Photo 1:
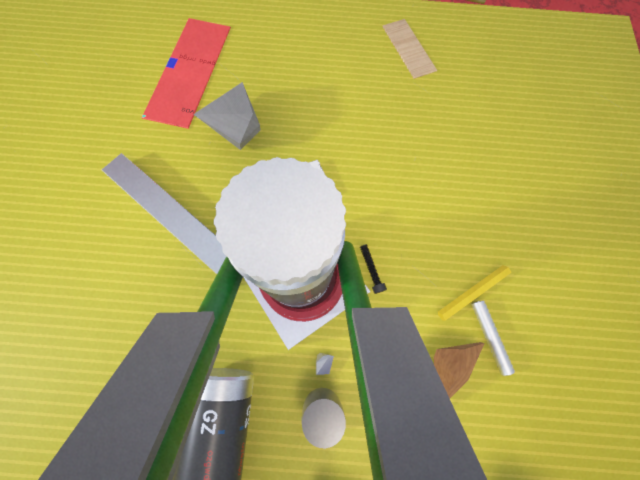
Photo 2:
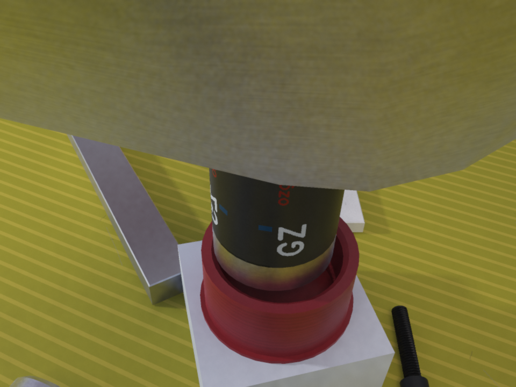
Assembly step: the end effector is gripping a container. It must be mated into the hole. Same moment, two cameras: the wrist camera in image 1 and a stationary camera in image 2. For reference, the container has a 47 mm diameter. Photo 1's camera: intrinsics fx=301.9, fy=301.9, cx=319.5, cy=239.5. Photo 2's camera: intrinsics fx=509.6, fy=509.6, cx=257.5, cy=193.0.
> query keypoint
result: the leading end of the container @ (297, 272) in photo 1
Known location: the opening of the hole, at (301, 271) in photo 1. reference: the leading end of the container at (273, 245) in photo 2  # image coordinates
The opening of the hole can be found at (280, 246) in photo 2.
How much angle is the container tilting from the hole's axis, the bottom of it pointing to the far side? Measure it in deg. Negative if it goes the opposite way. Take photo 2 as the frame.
0
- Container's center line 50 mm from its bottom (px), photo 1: (292, 256)
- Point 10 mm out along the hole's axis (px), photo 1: (300, 269)
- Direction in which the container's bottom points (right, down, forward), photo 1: [-0.02, 0.28, 0.96]
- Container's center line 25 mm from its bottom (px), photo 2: (276, 199)
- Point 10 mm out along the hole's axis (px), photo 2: (281, 229)
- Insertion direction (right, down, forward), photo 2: [-0.02, 0.74, 0.68]
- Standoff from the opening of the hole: 0.1 mm
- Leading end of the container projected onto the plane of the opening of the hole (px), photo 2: (273, 245)
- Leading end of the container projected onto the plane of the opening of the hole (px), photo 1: (297, 272)
